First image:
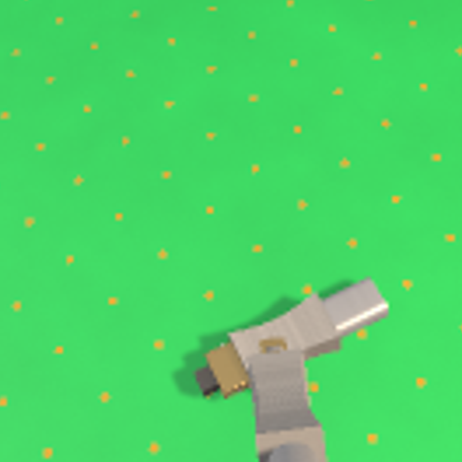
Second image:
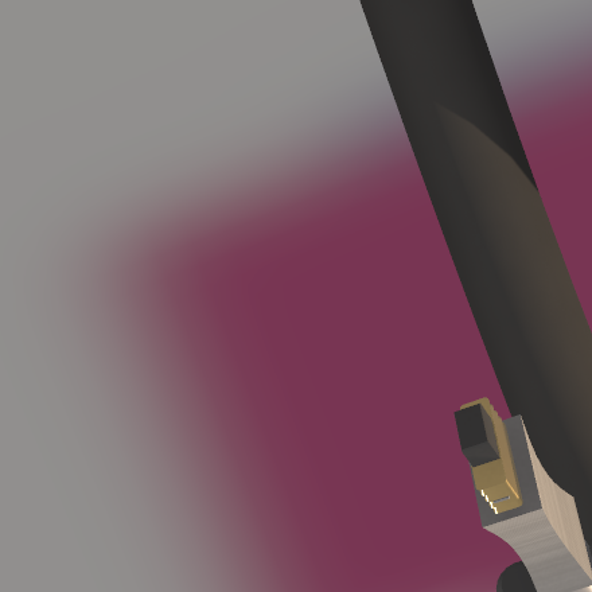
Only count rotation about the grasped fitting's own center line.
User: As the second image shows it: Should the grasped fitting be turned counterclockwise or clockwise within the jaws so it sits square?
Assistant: Counterclockwise

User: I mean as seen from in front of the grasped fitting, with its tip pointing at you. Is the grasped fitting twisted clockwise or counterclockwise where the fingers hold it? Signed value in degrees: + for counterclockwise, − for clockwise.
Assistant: -7

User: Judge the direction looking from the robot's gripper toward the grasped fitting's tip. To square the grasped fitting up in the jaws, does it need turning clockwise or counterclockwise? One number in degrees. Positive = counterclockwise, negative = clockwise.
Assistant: -7
